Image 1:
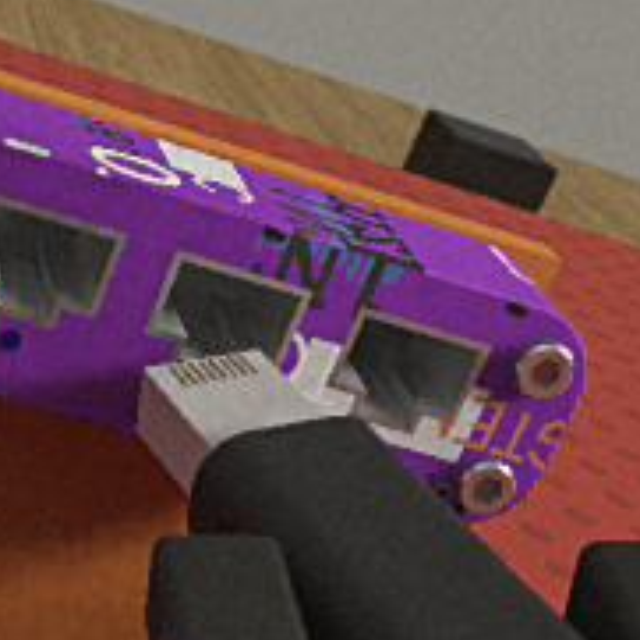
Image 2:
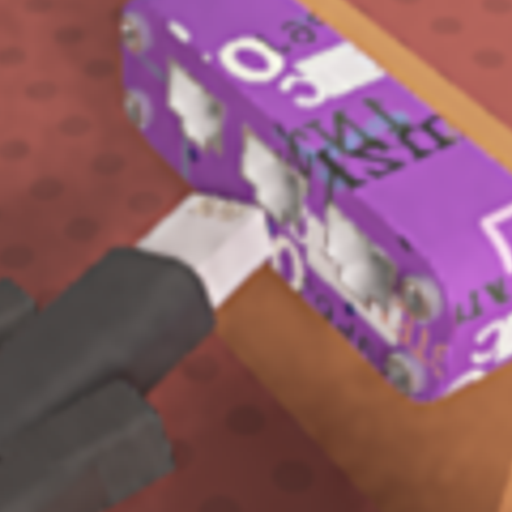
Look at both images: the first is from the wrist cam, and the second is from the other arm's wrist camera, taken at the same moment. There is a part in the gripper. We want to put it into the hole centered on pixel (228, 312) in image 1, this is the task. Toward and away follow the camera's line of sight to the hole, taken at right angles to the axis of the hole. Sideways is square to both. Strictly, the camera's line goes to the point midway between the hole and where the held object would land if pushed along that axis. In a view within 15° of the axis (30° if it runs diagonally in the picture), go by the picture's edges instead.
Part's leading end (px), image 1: [196, 388]
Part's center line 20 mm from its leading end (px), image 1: [308, 514]
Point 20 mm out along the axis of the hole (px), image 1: [274, 405]
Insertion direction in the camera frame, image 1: [-0.05, -0.42, 0.91]
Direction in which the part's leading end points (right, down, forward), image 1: [-0.35, -0.51, 0.78]
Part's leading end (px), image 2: [233, 221]
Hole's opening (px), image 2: [272, 178]
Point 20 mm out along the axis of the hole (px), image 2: [141, 236]
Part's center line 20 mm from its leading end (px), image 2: [139, 309]
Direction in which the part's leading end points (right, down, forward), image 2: [0.64, -0.64, 0.42]
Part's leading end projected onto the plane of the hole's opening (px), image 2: [263, 208]
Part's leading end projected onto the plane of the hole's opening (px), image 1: [187, 367]
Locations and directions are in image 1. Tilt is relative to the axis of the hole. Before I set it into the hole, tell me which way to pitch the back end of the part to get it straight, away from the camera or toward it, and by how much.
Toward the camera by 15.0°
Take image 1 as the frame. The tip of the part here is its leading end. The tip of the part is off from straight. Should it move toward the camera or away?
away
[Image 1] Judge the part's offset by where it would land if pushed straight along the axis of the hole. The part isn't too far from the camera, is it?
Yes, it is.
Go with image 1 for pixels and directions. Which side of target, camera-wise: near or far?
Far.
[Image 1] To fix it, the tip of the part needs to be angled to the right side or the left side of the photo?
It needs to be angled to the right side.
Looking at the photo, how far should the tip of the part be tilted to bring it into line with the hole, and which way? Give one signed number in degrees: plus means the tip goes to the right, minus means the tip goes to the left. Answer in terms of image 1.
12.4°
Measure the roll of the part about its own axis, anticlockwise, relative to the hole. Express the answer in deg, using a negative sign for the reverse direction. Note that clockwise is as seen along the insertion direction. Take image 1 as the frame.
17.2
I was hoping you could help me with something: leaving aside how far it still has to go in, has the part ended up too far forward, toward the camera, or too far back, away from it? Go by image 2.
back
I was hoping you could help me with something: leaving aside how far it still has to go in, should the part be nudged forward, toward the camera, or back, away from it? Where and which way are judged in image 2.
forward
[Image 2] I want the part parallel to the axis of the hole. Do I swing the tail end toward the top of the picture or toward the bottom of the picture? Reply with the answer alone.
Up
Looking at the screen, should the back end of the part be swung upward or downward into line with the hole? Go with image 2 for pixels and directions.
upward
